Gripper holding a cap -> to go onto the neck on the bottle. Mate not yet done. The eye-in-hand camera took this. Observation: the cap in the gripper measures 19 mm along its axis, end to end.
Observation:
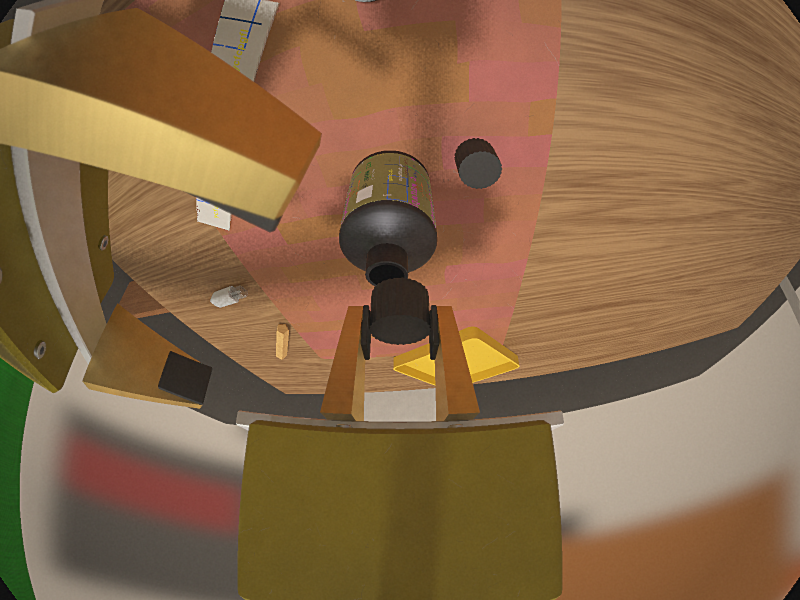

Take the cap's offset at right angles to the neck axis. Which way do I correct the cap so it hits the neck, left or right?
left

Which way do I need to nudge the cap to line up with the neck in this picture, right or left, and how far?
Left, 6.4 mm
